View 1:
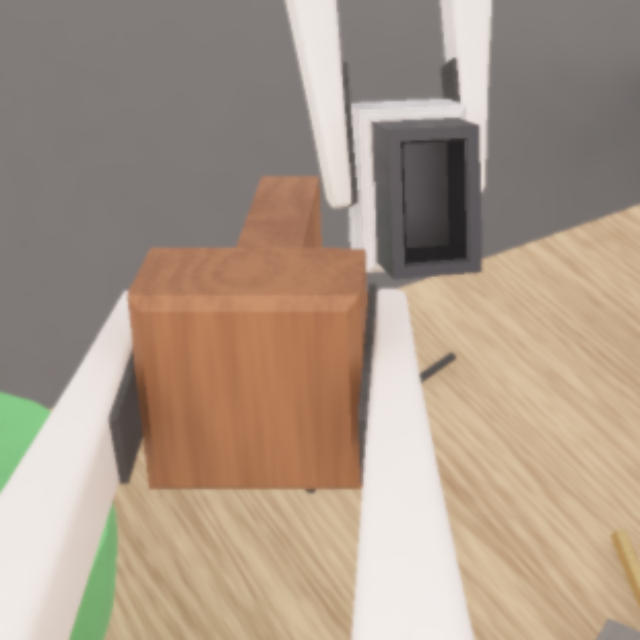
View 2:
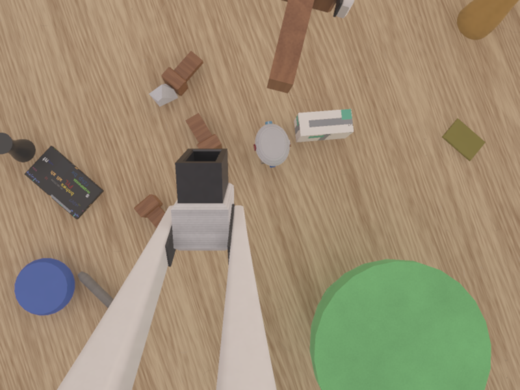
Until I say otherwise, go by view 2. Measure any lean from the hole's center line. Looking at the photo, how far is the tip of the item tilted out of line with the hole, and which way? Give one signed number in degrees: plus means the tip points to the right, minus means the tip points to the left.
-14.4°

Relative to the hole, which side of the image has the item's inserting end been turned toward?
Left

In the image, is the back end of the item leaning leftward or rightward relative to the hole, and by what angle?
Rightward, 14.4°

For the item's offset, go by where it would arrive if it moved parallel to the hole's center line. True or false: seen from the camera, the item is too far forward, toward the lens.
True

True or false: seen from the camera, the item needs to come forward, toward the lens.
False

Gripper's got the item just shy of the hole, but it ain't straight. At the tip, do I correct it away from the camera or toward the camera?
Away

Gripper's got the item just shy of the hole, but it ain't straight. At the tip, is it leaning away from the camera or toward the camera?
Toward

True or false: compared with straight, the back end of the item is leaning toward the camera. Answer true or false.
false

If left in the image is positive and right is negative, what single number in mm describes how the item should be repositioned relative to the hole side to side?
+20.4 mm

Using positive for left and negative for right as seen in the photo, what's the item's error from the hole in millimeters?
-20.4 mm

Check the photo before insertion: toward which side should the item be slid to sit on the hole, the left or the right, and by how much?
The left, 20.4 mm
